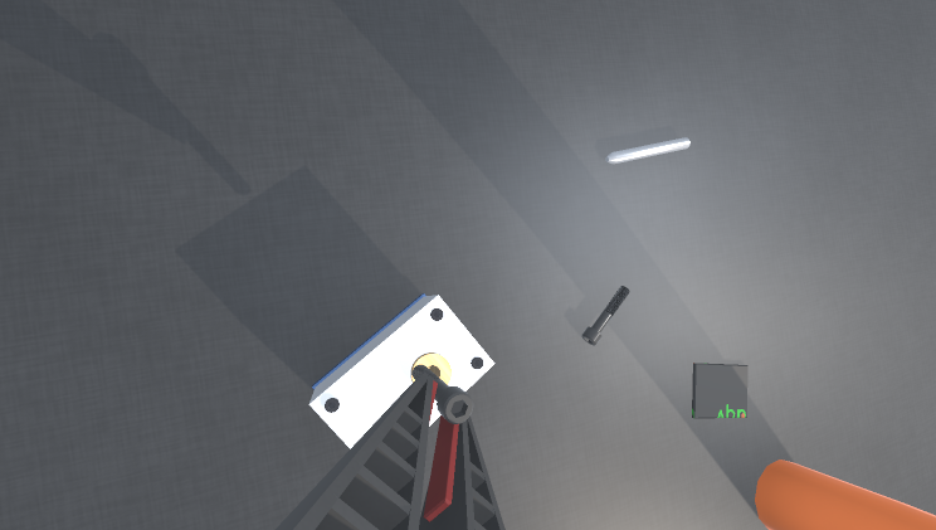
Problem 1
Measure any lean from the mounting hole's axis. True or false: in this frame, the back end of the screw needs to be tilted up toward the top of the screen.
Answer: True
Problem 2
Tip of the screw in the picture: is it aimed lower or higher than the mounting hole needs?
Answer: higher
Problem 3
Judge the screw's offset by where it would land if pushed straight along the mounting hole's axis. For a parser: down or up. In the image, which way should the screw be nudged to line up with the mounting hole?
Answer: down
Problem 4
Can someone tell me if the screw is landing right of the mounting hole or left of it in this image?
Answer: It's landing left of it.
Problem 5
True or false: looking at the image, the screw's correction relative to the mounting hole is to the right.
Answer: True
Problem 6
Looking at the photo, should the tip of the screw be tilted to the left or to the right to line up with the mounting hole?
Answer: To the right.
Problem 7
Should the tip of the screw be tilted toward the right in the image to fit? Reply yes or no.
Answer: yes
